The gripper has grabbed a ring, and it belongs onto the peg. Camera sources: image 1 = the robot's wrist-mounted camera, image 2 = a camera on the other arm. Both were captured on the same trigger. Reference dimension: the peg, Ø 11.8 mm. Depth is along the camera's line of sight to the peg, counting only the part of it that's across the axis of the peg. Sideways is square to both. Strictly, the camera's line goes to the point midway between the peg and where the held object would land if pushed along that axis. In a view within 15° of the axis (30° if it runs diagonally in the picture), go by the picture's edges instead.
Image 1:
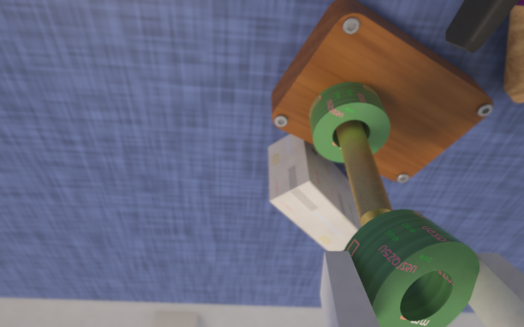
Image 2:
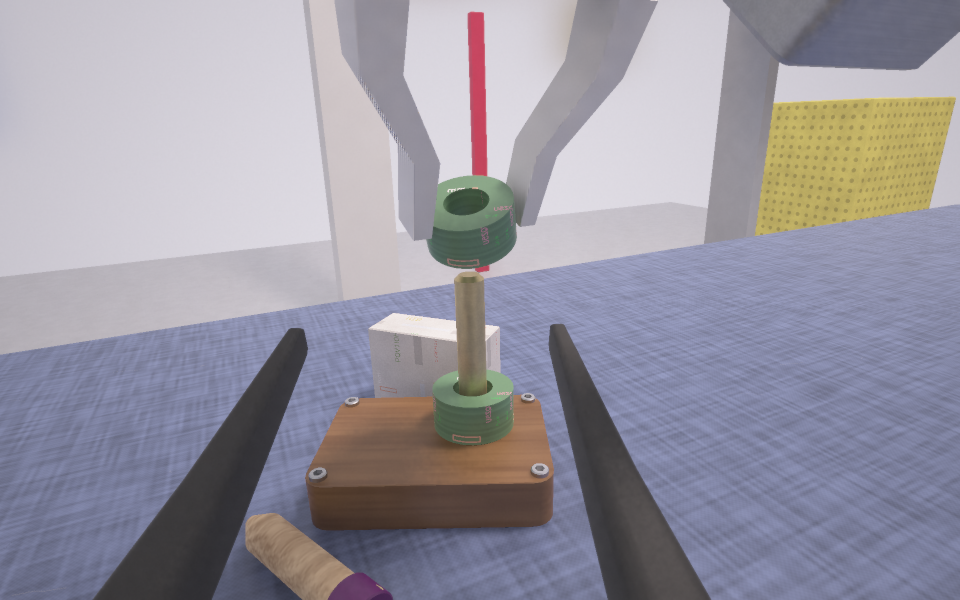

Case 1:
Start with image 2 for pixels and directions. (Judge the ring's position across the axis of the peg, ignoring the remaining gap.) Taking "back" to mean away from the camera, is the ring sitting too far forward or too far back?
too far forward
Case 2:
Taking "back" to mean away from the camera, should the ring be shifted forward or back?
back
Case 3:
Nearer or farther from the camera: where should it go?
farther
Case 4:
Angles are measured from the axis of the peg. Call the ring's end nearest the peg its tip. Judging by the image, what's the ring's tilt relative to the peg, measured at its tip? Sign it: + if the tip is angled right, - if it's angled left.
6°
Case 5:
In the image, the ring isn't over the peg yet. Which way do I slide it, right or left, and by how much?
Left, 2 mm
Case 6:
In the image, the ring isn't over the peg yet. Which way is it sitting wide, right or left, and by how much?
Right, 2 mm
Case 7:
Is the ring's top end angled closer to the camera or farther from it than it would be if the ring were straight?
It's angled closer to the camera.
